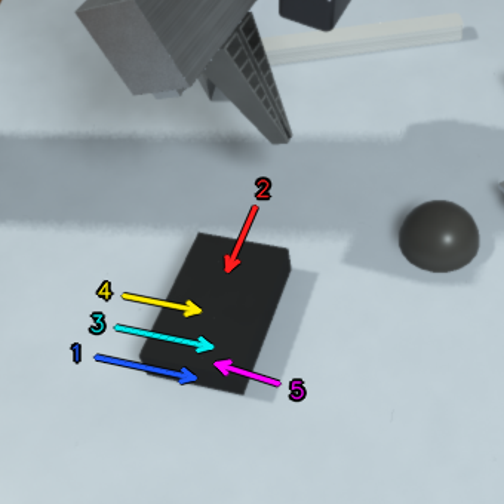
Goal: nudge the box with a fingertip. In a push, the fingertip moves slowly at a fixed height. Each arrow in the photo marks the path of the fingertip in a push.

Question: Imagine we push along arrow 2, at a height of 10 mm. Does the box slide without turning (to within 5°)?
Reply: Yes
